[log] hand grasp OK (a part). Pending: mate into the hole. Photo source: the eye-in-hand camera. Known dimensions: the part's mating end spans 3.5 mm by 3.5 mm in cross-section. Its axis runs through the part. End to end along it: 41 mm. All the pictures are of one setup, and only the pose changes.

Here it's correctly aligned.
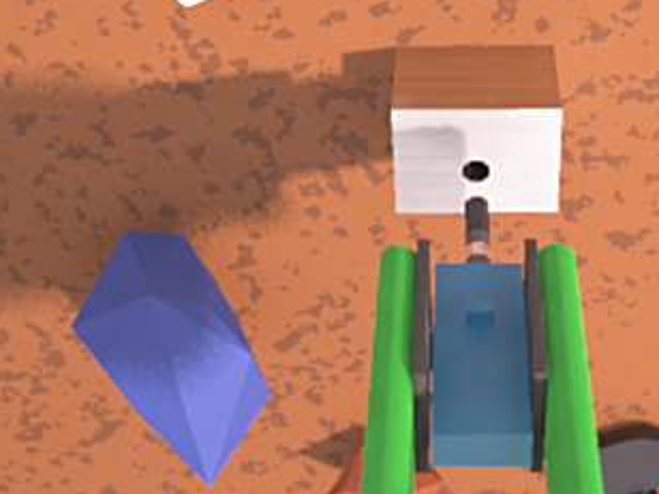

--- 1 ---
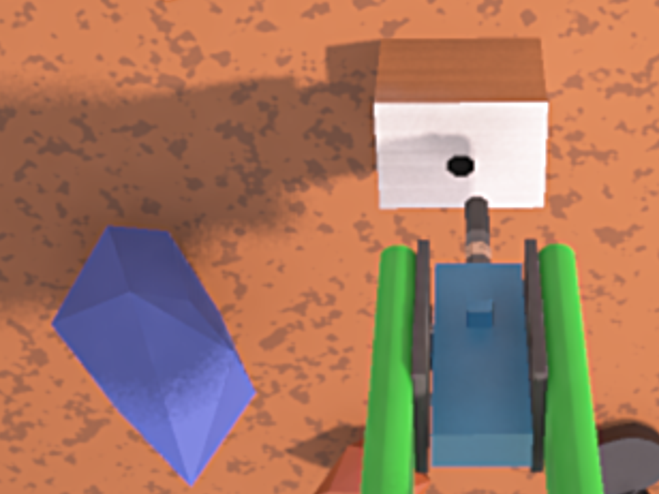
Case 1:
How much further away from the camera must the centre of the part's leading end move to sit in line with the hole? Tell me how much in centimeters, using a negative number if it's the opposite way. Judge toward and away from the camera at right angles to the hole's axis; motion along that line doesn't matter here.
-0.25
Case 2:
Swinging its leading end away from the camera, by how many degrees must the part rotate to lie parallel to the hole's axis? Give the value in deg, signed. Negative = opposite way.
0.0

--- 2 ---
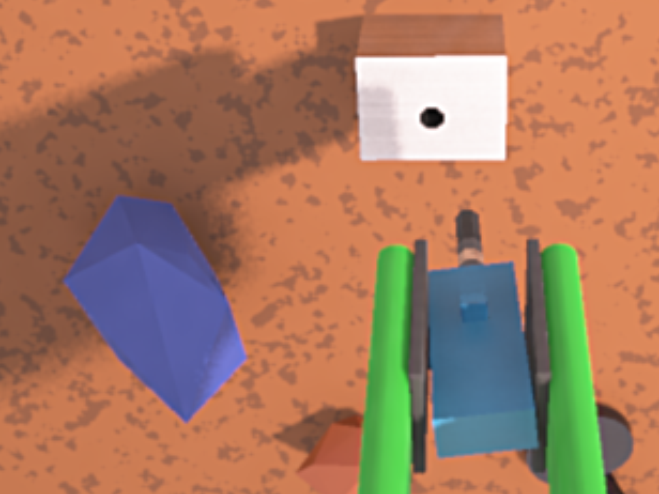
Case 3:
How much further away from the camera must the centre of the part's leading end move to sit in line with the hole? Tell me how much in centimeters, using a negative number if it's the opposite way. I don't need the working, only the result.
0.05
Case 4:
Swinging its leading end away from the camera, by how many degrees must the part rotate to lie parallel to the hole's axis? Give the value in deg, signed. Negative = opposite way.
-0.3

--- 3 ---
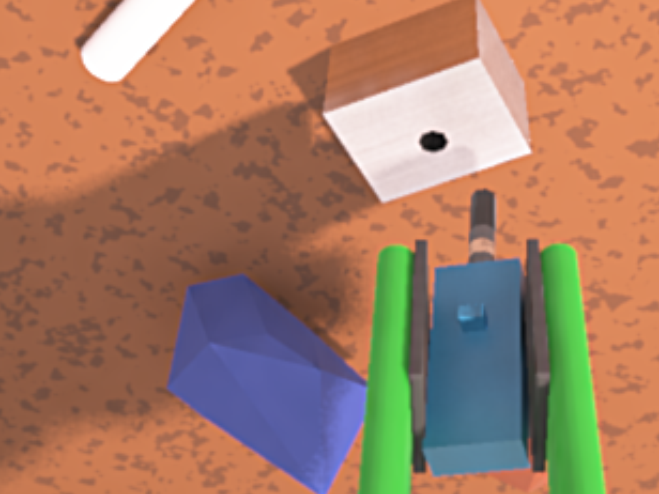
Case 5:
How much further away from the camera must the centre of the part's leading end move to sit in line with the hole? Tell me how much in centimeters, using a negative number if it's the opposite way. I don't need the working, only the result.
-0.34
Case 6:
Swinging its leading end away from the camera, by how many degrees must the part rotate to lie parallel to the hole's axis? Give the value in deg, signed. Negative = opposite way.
1.3

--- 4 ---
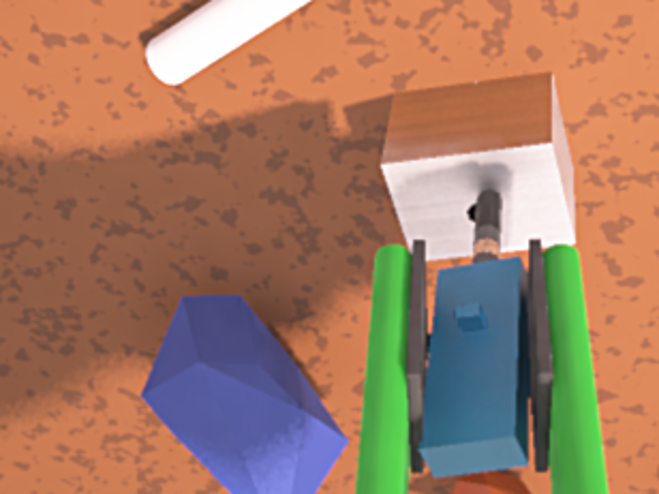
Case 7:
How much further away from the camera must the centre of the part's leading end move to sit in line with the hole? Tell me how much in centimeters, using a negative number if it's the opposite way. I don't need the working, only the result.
0.34
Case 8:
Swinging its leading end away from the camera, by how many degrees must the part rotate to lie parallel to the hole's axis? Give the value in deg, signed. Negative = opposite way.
2.2

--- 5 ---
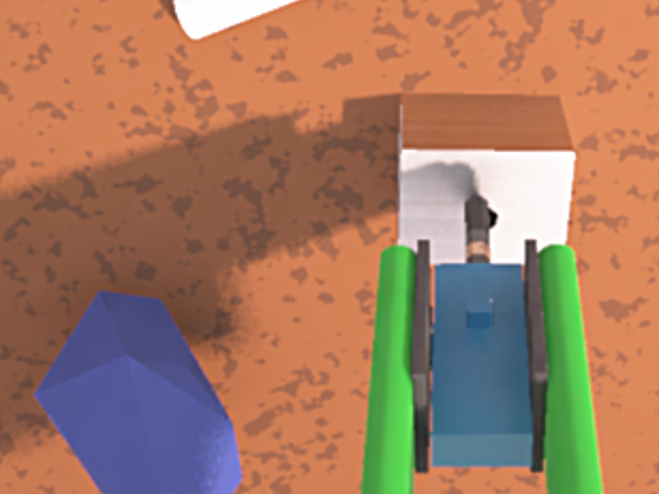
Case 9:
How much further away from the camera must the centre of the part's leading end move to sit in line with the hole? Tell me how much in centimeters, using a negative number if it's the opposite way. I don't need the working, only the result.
0.30
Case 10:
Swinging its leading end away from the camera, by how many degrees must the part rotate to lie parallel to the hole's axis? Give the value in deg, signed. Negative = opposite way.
7.1

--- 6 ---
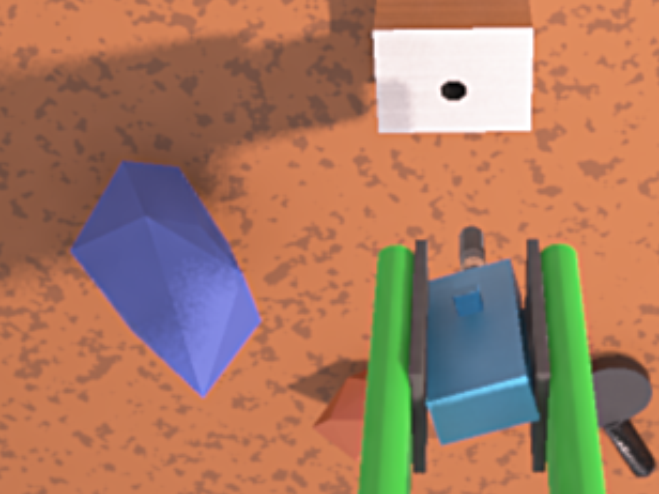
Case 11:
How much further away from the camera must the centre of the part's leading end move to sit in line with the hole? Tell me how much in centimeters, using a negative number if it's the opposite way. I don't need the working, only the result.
-0.90
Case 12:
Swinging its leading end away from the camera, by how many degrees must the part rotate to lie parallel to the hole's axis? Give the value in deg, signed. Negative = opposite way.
-15.2

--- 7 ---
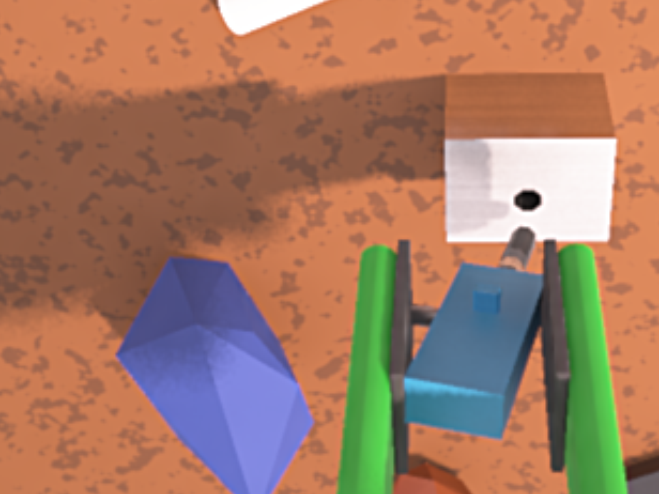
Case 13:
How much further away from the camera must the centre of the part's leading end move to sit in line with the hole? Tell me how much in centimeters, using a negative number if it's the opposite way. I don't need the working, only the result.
-0.13
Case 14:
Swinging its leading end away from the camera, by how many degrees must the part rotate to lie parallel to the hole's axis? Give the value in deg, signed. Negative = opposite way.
-16.2
